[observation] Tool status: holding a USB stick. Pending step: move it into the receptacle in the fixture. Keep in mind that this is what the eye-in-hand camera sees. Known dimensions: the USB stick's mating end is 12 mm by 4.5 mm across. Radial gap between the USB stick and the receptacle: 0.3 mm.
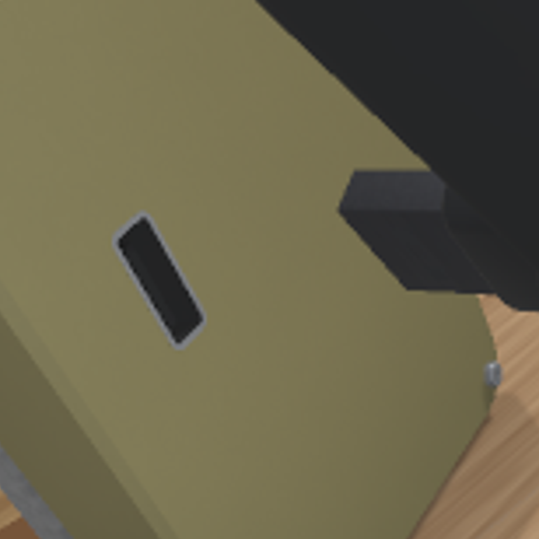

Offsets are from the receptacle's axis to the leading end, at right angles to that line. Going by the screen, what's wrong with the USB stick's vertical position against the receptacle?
It's high

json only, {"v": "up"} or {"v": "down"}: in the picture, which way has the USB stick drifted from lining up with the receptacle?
{"v": "up"}

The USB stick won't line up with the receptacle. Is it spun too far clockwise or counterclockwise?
It's spun 23° too far counterclockwise.

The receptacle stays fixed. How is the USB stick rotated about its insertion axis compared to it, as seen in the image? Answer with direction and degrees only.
counterclockwise 23 degrees

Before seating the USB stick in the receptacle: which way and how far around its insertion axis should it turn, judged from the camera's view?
clockwise 23°

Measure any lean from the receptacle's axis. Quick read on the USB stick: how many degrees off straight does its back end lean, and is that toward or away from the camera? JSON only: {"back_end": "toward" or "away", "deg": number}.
{"back_end": "toward", "deg": 4}

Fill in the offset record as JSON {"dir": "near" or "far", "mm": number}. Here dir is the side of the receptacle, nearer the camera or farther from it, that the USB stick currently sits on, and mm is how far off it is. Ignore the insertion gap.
{"dir": "near", "mm": 2.9}

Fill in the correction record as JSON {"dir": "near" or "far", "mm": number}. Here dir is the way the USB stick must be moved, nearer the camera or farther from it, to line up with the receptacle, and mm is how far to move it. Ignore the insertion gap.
{"dir": "far", "mm": 2.9}

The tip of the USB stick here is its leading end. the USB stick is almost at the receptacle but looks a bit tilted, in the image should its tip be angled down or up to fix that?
its tip should be angled down.

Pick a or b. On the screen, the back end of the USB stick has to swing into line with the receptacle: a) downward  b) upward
b
